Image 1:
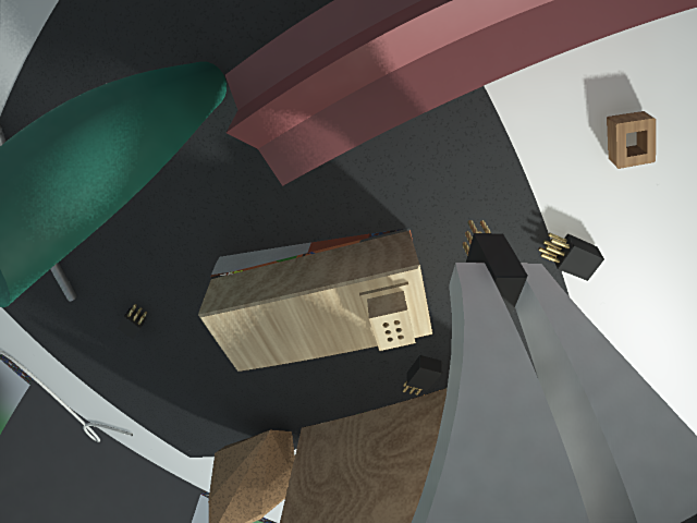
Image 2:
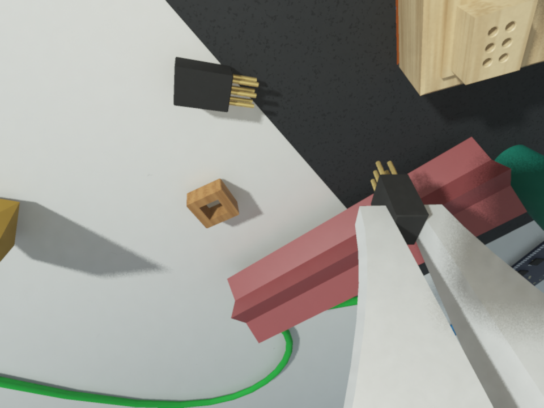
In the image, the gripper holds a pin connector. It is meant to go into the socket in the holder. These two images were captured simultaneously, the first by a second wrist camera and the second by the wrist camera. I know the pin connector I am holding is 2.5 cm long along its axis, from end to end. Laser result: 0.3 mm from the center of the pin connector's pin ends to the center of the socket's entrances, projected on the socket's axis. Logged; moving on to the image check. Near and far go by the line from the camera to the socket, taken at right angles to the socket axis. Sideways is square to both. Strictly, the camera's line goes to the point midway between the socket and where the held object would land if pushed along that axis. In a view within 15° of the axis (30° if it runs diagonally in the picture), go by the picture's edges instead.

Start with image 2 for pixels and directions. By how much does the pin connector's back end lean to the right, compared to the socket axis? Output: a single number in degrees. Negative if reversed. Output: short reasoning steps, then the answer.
Tip at (381, 171)
20 mm back along its center line: (400, 218)
If it were straight, that would be at (400, 220)
The difference has a component of 1.4 px to the right
At about 3.86 px/mm, that's 1.4 / 3.86 = 0.4 mm
Its back end leans asin(0.4 / 20) = 1° that way, so its tip points to the left
Answer: 1

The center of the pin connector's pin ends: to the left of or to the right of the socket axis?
Left

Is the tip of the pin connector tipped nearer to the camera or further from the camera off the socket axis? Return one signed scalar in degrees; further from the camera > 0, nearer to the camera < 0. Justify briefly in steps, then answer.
If it were straight, the pin connector would be seen about 45° from end-on
It's seen about 42° from end-on
Its back end leans 45 - 42 = 3° nearer to the camera, so its tip points further from the camera
Answer: 3

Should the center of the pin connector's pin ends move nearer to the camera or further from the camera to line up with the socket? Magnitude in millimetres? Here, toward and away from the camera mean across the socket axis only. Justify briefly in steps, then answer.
Image 2: tip at (381, 171), socket at (498, 45)
Image 1: tip at (473, 233), socket at (393, 331)
Let g be the gap along the axis, d the offset away from image 2's camera, and s the offset to the right in image 2
s ≈ -38.7 mm
In image 2 it looks 0.7 mm out along the axis: 0.63 g + 0.74 d + 0.25 s = 0.7
In image 1 it looks -21.7 mm out along the axis: 0.73 g - 0.58 d + 0.36 s = -21.7
Solving: g = 0.3 mm, d = 13.8 mm
Answer: Nearer, 13.8 mm

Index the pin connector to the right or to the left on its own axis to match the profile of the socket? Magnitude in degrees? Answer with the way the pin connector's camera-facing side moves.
Left, 17 deg

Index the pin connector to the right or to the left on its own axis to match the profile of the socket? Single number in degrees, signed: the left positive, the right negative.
17
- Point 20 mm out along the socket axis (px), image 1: (401, 382)
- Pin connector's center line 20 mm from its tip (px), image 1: (498, 282)
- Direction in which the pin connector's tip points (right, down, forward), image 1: [-0.04, -0.62, 0.78]
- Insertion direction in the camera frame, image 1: [-0.03, -0.59, 0.81]
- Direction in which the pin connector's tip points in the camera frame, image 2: [-0.01, -0.69, 0.72]
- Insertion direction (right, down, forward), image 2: [-0.03, -0.72, 0.69]
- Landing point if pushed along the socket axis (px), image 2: (380, 171)
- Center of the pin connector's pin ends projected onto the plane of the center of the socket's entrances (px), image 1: (472, 232)

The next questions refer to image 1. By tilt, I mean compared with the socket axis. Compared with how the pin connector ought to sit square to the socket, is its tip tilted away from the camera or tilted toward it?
Toward it

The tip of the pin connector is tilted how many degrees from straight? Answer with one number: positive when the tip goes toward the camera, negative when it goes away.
+2°
